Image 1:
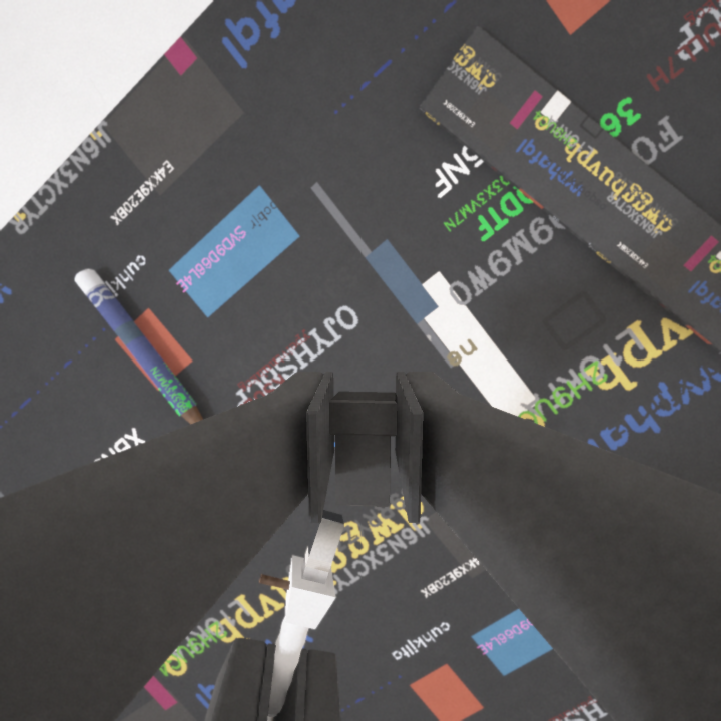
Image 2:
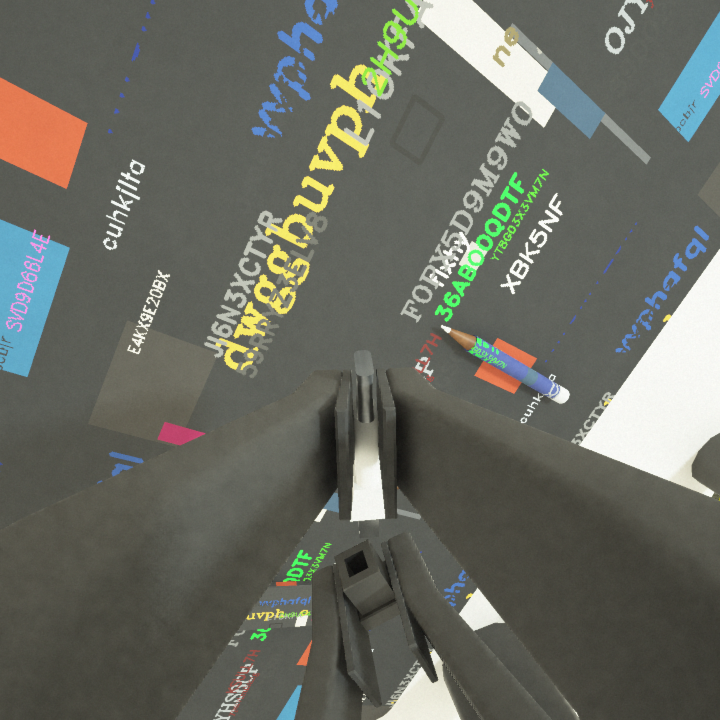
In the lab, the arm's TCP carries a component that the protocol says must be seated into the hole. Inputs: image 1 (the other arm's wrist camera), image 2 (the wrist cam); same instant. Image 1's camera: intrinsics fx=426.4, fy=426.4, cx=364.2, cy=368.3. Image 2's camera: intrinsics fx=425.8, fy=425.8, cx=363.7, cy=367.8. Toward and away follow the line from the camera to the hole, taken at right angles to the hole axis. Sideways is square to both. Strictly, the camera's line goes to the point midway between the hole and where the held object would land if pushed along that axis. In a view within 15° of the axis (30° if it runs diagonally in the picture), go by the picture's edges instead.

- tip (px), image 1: (332, 516)
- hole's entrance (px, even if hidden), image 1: (364, 496)
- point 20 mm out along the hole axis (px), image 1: (363, 571)
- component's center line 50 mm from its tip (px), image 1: (273, 691)
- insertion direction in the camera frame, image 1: [0.01, -1.00, -0.08]
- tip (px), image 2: (368, 529)
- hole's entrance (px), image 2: (356, 563)
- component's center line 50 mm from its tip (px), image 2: (365, 415)
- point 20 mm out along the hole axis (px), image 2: (332, 530)
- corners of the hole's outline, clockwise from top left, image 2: (343, 559), (362, 549), (368, 567), (349, 577)
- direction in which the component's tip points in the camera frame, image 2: [0.02, 0.81, 0.58]
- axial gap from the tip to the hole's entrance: 7.4 mm
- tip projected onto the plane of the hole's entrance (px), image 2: (375, 541)
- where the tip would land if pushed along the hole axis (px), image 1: (332, 489)
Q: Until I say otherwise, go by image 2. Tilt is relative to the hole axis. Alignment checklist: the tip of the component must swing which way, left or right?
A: right
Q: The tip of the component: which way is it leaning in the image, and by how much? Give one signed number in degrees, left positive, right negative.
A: 16.3°
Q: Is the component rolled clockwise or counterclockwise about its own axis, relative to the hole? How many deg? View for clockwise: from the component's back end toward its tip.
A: clockwise, 13.1 deg
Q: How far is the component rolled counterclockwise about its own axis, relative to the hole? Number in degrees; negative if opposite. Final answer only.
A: -13.1
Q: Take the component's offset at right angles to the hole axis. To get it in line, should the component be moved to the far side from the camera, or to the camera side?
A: To the camera side, 2.2 mm.
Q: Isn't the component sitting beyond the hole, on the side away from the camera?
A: Yes
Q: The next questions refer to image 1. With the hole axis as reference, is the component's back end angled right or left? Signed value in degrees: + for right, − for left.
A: -18.3
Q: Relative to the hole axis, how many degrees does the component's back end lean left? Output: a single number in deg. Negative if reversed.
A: +18.3
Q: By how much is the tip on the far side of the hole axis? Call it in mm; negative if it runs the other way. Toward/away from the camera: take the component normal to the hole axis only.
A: +5.0
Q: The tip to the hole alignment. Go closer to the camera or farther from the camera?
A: closer
